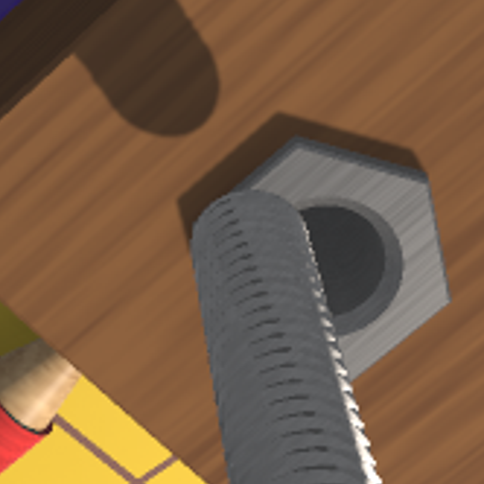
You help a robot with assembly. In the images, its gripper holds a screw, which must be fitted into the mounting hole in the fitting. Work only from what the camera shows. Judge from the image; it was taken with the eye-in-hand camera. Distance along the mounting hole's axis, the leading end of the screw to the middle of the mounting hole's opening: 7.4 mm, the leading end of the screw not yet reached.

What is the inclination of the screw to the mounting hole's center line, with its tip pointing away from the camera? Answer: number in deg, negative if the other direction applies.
-6
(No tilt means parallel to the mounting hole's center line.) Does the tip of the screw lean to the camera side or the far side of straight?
It leans to the camera side, by 6°.
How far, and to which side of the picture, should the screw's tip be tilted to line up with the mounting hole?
3° to the right
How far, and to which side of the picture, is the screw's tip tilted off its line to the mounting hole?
3° to the left
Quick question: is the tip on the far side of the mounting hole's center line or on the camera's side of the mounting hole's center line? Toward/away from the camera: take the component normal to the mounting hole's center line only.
camera's side
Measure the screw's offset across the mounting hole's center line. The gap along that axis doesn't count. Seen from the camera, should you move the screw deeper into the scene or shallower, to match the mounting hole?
Deeper
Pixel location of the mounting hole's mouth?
(325, 269)
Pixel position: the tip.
(248, 238)
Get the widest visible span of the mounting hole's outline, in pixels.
126
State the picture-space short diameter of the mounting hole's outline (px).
112
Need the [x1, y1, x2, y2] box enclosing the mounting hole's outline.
[262, 211, 387, 324]
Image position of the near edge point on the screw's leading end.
(240, 188)
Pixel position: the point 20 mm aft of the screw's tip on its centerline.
(272, 349)
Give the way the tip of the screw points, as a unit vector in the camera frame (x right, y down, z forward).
[-0.15, -0.45, 0.88]
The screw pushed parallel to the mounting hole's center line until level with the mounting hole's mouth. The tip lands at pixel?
(245, 208)
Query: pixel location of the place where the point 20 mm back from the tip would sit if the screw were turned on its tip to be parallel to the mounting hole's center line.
(258, 332)
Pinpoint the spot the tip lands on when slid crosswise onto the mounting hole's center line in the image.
(331, 300)
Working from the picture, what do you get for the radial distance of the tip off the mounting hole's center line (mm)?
11
